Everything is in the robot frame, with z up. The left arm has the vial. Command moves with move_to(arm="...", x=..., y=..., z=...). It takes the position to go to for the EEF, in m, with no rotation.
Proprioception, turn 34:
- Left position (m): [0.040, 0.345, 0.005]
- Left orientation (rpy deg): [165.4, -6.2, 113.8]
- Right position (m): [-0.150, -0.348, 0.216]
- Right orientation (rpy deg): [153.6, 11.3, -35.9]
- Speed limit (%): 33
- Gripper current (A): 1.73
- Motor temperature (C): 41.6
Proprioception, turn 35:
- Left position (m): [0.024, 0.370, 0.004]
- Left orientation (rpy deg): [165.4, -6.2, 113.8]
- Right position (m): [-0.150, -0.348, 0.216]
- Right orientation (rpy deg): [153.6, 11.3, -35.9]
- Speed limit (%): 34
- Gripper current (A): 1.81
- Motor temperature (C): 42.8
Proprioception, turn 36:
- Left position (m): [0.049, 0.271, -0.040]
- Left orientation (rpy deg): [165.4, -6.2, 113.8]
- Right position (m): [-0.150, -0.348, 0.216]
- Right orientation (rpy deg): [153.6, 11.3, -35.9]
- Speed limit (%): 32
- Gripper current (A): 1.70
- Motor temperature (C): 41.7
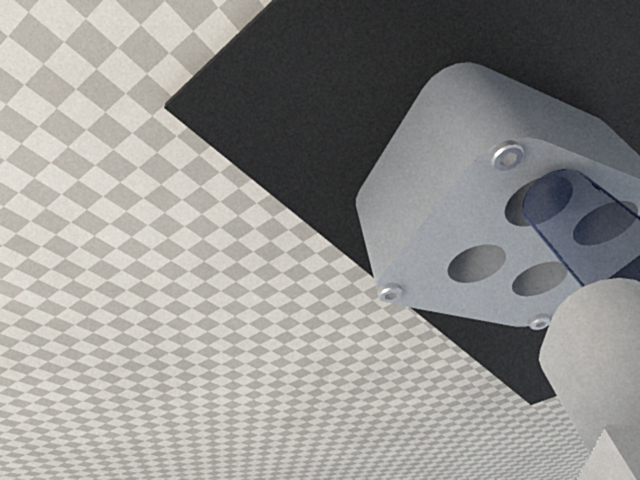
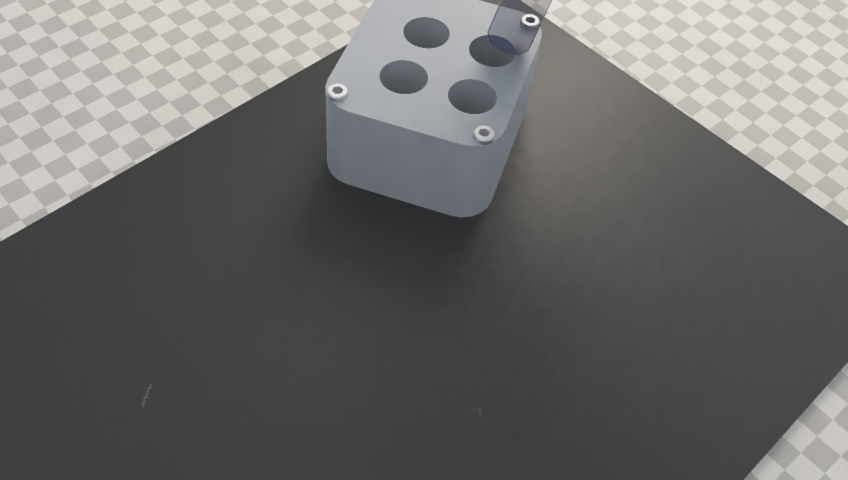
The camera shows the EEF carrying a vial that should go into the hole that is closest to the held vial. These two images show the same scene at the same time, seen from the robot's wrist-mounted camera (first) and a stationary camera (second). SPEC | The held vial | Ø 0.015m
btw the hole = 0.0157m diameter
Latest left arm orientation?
[165.4, -6.2, 113.8]
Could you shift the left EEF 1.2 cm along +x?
move_to(arm="left", x=0.061, y=0.271, z=-0.040)
